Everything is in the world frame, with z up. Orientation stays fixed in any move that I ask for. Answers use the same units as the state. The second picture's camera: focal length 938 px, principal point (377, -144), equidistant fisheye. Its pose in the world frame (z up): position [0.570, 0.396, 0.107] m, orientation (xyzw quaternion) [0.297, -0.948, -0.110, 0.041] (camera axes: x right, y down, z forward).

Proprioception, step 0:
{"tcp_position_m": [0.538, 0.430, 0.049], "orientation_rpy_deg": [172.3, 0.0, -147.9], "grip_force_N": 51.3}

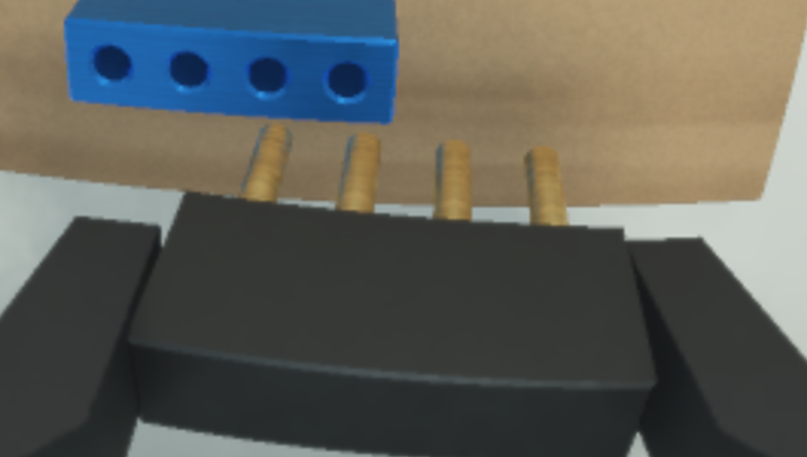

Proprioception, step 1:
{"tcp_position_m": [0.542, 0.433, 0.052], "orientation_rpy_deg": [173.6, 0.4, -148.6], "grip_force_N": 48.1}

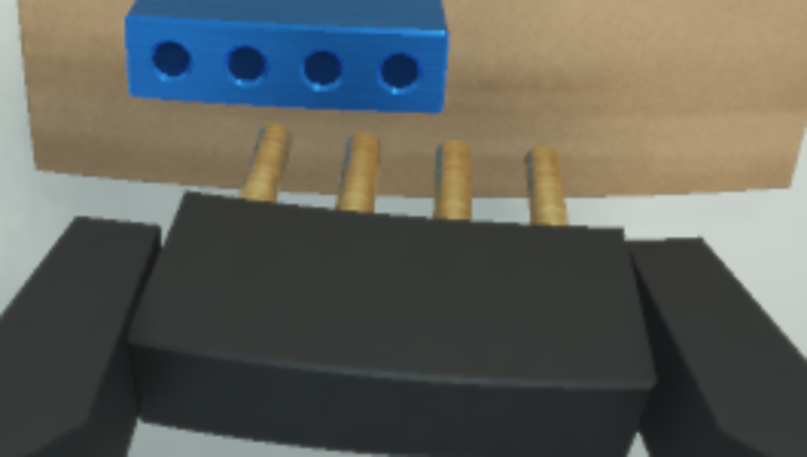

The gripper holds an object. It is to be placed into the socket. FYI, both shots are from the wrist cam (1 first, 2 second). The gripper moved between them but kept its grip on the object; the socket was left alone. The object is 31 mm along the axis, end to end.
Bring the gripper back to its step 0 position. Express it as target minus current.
[-0.004, -0.003, -0.003]
